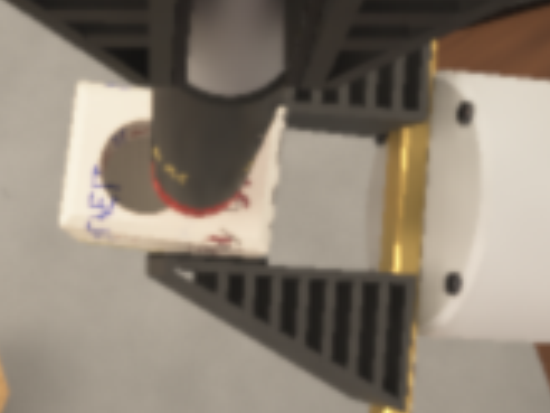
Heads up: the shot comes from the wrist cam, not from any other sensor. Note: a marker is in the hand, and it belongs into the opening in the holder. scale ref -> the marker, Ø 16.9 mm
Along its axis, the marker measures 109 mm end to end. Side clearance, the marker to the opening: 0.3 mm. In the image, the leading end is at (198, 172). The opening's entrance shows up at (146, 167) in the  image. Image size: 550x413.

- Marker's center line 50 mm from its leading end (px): (213, 103)
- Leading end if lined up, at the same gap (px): (146, 166)
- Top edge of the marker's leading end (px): (198, 131)
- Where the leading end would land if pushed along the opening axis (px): (198, 172)

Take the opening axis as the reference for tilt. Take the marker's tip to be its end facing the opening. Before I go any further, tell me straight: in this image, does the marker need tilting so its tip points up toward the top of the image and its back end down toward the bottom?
Yes

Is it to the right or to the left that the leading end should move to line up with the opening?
Left

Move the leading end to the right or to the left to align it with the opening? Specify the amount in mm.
Left, 9.4 mm

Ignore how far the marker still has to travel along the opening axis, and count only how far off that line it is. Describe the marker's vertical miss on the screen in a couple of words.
Too far down

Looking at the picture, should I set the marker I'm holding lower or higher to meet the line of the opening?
higher
